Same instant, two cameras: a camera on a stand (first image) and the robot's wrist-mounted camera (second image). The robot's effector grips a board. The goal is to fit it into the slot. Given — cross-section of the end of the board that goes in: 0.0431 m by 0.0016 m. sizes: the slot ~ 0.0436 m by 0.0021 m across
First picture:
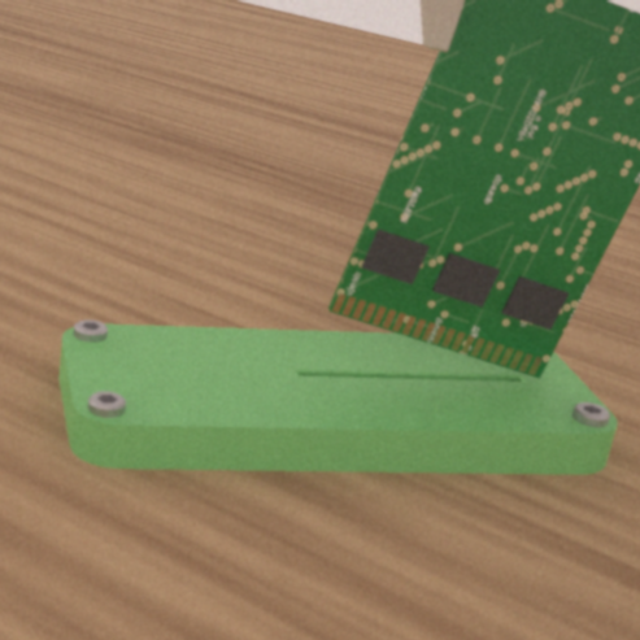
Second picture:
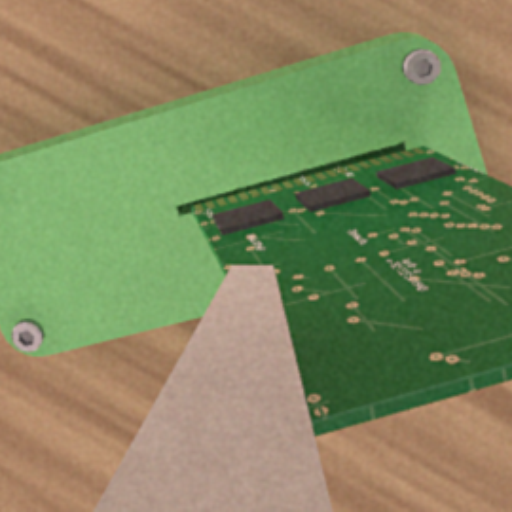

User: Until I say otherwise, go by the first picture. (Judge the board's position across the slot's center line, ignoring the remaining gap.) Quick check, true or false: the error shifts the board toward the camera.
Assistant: False
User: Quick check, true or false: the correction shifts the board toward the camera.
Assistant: True
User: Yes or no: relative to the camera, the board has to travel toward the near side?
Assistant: Yes
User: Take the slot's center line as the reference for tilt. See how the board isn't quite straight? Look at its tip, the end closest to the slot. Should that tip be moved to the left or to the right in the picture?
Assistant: Right
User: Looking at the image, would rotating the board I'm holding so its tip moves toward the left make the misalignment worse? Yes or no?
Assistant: Yes
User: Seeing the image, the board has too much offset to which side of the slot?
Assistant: The right
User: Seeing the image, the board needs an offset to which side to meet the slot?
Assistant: The left
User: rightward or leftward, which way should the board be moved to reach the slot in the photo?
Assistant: leftward
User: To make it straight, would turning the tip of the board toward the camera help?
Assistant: No
